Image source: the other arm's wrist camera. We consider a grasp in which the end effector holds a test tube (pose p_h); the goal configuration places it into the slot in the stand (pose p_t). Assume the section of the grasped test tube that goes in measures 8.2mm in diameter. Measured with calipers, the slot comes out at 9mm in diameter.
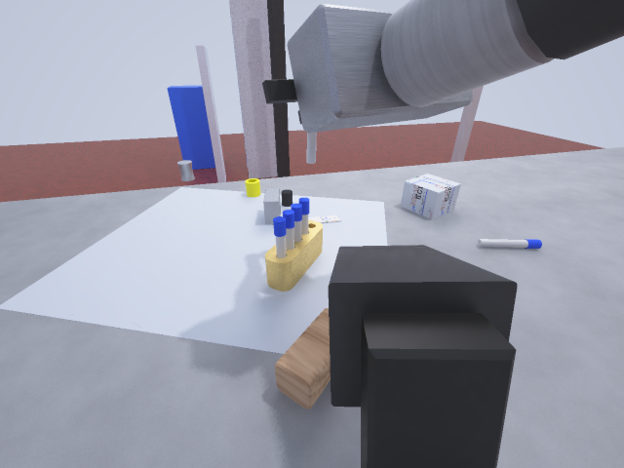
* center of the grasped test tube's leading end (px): (311, 162)
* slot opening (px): (311, 225)
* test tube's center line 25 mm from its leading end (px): (311, 133)
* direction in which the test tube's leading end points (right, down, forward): [-0.03, 0.88, 0.48]
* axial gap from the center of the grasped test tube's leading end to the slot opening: 64.3 mm
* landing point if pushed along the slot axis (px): (311, 225)
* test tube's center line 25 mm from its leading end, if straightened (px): (311, 133)
